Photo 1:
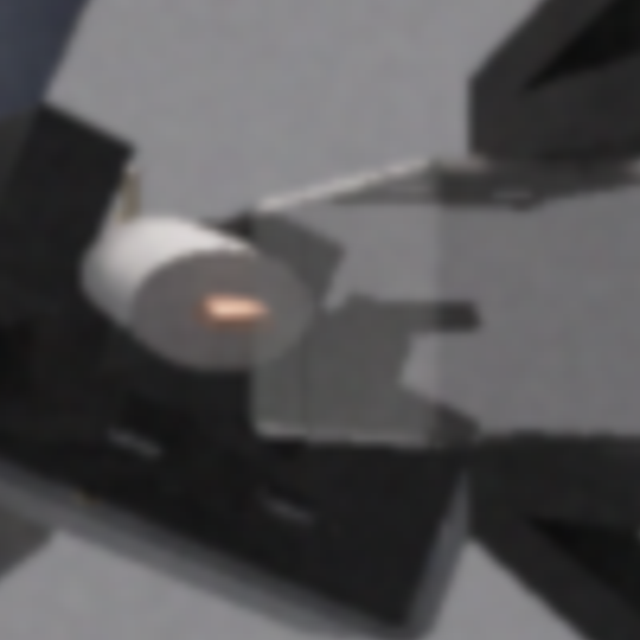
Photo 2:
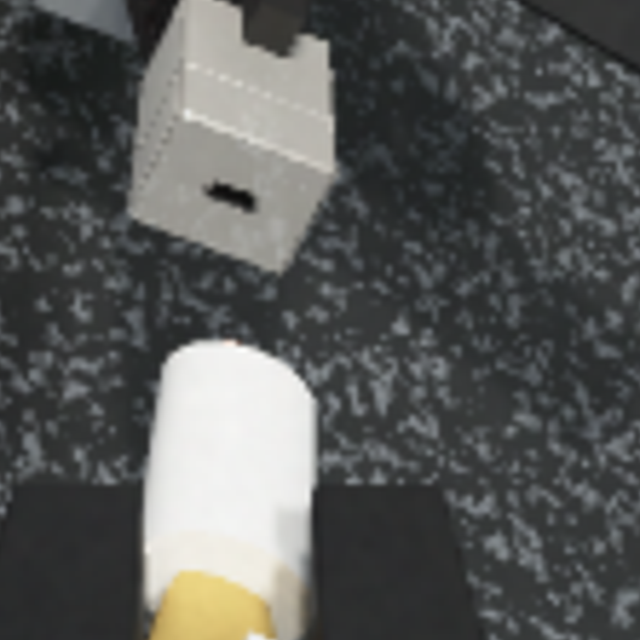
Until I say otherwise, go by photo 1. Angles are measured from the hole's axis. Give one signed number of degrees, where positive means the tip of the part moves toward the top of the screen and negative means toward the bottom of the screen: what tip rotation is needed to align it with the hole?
7
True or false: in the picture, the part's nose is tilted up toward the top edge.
False
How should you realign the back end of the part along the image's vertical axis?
Tilt it down
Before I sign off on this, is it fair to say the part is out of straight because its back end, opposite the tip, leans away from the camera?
Yes
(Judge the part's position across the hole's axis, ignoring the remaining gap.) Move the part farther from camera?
Yes
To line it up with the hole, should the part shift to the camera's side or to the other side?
the other side
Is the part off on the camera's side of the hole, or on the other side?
the camera's side
